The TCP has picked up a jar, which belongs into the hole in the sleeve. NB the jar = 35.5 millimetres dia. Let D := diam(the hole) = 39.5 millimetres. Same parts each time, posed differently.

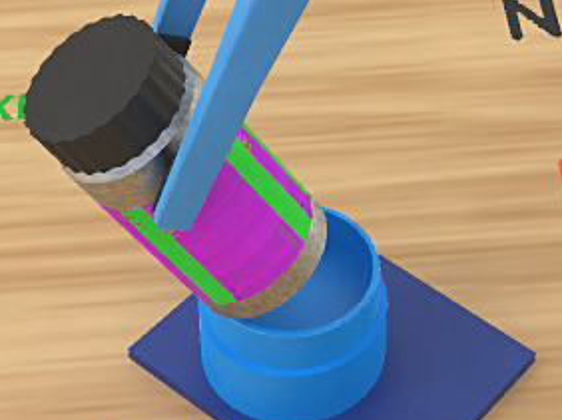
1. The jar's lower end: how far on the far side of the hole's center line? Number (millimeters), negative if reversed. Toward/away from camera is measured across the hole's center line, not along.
-3.6
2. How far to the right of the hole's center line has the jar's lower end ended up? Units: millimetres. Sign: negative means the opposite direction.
-6.2
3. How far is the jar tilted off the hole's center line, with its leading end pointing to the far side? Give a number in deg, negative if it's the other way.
3.0

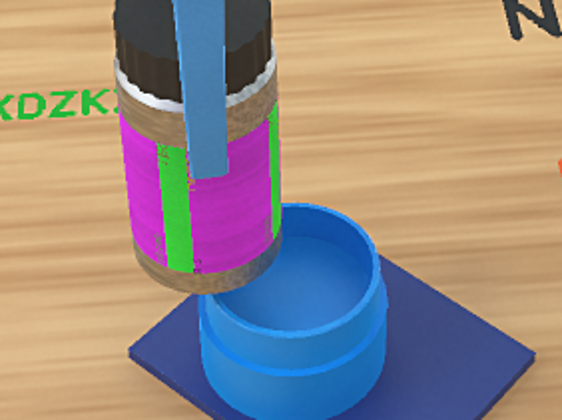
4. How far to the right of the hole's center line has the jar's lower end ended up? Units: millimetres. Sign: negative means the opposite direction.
-19.9
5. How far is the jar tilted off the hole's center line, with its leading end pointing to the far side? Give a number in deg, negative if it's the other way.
-1.2

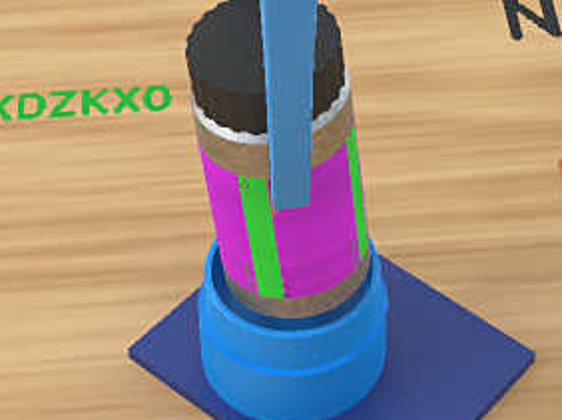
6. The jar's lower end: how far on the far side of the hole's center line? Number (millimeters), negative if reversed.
-1.3
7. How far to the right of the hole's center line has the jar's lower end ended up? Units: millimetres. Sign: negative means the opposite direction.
1.4
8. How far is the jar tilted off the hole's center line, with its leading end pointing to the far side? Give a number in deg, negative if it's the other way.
-0.8

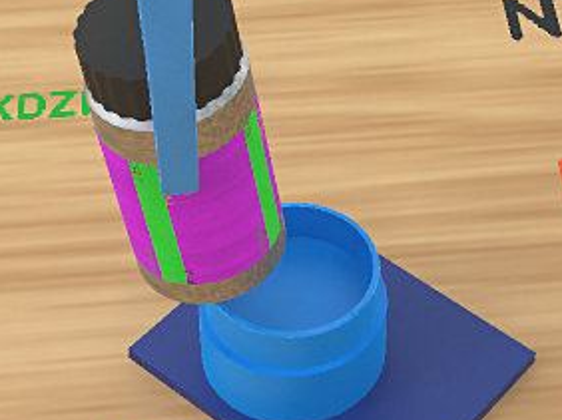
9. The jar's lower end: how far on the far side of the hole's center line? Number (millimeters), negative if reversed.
-4.4
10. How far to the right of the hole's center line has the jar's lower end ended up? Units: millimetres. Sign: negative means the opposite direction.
-18.7
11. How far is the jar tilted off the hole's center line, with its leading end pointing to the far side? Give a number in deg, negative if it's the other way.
1.1

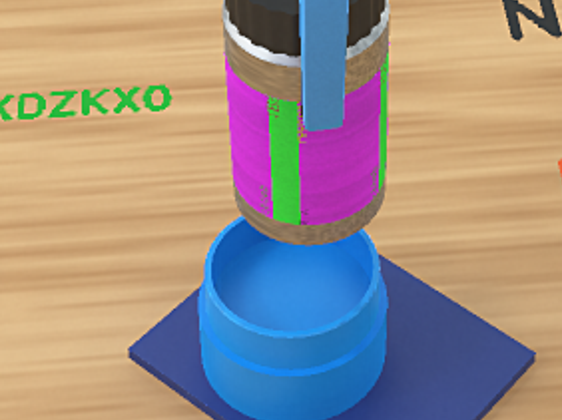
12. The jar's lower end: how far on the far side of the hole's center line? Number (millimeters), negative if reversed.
0.9
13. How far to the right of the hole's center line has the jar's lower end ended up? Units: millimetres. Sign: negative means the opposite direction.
4.5
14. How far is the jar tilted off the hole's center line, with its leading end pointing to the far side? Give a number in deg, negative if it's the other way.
2.5

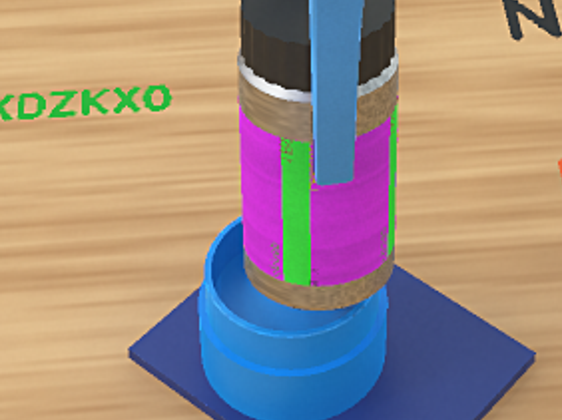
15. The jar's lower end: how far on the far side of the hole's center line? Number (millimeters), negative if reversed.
-7.4
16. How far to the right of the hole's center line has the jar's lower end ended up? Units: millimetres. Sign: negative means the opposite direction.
6.5
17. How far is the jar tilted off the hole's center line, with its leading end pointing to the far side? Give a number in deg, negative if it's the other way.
-9.3

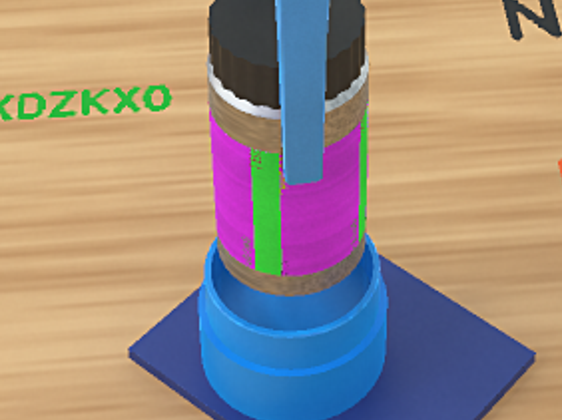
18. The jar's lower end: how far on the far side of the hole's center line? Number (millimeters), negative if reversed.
0.0
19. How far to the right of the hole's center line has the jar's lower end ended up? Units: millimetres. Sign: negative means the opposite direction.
0.0
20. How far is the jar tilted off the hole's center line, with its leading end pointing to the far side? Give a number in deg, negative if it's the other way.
0.0

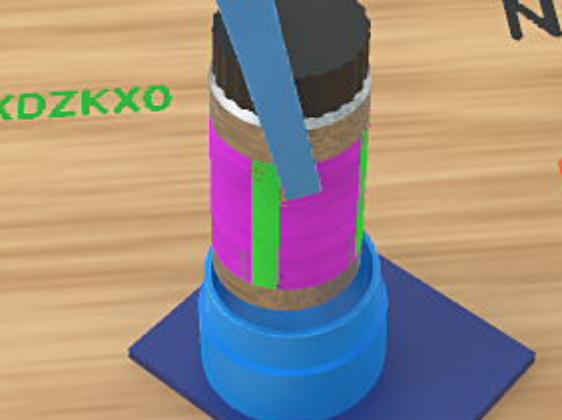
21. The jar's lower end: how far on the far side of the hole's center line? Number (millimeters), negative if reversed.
-4.3
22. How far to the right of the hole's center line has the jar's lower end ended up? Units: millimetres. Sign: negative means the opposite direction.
-1.3
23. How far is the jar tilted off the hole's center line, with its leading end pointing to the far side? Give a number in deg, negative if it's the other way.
-0.9
